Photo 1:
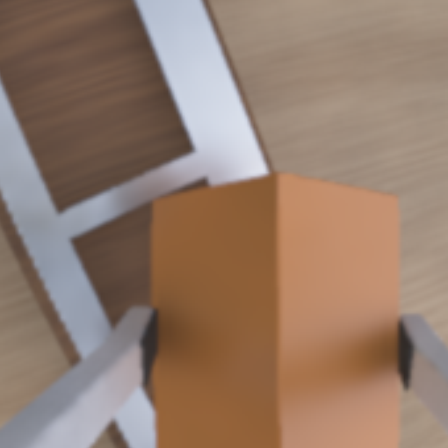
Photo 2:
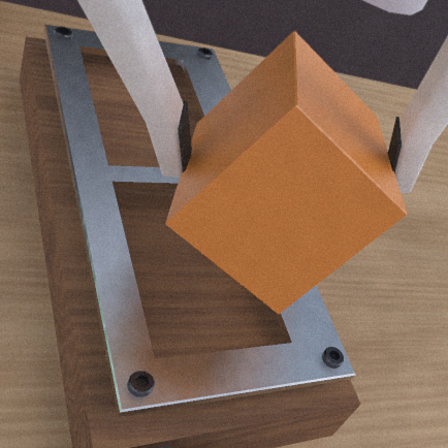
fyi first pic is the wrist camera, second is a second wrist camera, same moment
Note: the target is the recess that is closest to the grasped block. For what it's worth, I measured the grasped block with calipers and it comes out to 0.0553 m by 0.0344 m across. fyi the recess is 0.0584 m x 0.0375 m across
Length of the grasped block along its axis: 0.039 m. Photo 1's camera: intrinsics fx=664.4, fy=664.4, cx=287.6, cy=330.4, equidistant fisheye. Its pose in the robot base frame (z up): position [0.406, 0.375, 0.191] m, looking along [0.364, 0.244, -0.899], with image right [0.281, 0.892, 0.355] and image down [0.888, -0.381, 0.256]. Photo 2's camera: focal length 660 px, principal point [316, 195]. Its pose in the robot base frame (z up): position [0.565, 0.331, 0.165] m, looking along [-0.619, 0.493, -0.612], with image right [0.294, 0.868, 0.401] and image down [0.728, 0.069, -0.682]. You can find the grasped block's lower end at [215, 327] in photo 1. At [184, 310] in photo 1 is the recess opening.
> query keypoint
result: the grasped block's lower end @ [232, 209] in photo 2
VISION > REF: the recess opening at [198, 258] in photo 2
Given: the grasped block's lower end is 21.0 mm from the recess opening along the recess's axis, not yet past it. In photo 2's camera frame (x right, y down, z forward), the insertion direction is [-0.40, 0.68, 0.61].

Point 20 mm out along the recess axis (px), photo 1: [202, 329]
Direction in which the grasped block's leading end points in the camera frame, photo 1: [-0.70, -0.02, 0.71]
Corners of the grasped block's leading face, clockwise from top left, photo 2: [196, 124], [280, 199], [277, 315], [164, 224]
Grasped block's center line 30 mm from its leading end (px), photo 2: [317, 135]
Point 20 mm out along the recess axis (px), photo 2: [221, 210]
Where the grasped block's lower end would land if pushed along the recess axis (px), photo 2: [208, 260]
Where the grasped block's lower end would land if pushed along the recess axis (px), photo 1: [194, 307]
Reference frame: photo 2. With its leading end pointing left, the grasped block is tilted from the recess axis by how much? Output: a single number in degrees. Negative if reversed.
21
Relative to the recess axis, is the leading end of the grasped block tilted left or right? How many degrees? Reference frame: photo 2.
Left, 21 degrees
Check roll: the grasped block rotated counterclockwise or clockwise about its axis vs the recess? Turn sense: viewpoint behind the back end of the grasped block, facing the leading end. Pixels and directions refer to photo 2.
Clockwise
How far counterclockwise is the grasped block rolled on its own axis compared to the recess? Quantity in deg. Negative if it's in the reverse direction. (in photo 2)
-29
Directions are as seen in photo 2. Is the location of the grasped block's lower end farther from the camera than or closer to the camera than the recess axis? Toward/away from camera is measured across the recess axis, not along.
Farther
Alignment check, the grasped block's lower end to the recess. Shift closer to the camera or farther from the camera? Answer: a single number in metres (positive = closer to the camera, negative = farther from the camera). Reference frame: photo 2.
0.001
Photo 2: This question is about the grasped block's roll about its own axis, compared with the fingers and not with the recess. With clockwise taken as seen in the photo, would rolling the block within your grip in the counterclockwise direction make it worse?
Yes
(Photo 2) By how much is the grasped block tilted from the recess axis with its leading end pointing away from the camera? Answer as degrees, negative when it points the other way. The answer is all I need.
-16
